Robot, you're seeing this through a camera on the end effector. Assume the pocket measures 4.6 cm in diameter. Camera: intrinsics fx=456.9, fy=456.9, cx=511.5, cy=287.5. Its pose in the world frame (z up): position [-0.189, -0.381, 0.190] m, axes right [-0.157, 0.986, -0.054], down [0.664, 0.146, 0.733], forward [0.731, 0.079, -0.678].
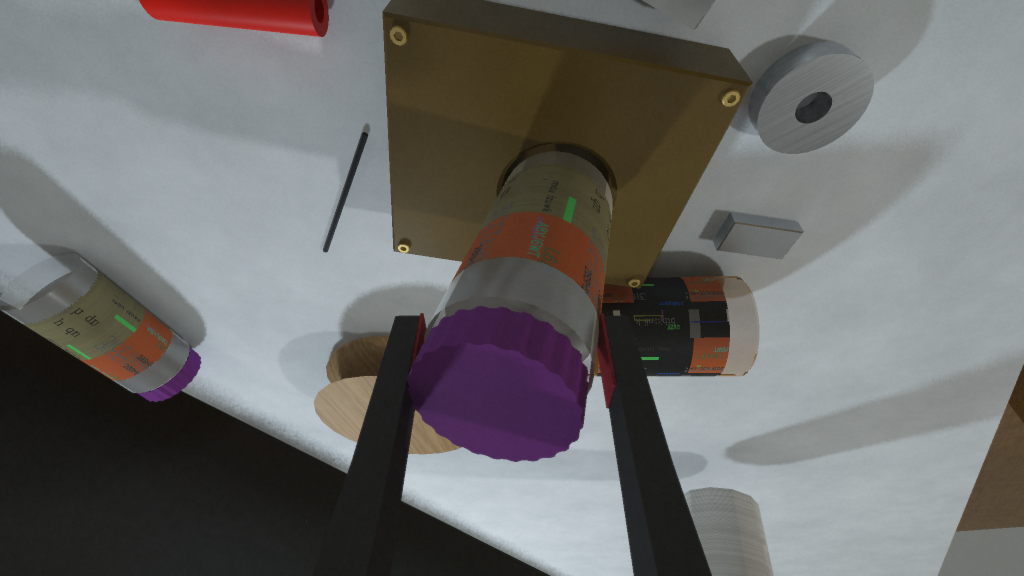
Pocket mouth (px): [556, 195]
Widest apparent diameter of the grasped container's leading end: 99 px
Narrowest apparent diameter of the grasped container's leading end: 89 px
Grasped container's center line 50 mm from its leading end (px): [535, 273]
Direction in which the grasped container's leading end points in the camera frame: [0.22, -0.60, 0.77]
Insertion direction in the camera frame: [0.05, -0.73, 0.68]
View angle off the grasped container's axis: 28°
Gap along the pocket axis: 4.8 mm
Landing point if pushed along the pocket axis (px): [556, 195]

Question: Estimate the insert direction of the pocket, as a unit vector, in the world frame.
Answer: [0.00, 0.00, -1.00]

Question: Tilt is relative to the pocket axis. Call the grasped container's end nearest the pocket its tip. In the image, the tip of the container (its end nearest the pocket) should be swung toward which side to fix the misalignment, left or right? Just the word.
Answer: left

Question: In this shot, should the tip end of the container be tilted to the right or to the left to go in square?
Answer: It should be tilted to the left.

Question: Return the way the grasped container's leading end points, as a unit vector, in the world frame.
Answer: [0.13, 0.19, -0.97]

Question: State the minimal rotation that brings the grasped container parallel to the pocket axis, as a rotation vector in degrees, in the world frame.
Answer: [-11, 7, 0]

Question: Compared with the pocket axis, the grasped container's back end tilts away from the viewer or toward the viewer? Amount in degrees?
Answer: Toward, 10°

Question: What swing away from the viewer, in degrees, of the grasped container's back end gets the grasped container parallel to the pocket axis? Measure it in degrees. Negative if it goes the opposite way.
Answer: 10
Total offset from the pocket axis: 0.4 mm
